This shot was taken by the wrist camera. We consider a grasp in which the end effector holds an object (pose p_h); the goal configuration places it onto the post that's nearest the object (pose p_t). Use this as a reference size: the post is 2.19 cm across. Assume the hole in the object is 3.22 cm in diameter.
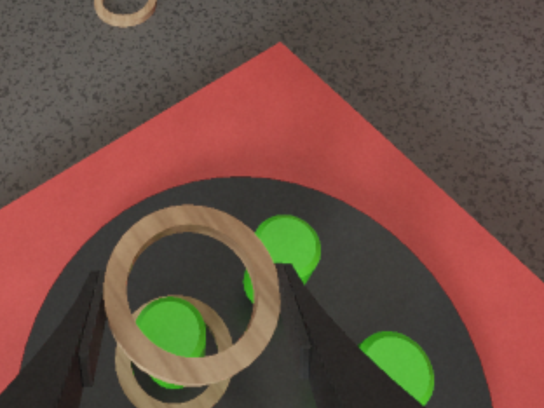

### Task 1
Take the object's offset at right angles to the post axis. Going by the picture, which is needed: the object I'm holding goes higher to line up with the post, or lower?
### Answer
lower
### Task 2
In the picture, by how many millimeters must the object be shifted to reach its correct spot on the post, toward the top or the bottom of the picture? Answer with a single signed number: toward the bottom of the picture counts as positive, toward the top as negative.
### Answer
+3 mm
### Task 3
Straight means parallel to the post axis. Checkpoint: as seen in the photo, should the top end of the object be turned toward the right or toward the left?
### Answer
left
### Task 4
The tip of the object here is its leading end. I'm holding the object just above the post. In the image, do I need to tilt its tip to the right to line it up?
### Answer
Yes
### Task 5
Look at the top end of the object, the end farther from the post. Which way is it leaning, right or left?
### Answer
Right
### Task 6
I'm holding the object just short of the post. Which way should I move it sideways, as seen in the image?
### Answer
Left.
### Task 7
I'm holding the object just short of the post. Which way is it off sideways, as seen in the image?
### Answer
Right.
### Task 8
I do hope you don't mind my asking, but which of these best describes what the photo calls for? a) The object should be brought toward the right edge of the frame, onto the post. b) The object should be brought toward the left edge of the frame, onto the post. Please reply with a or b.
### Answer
b
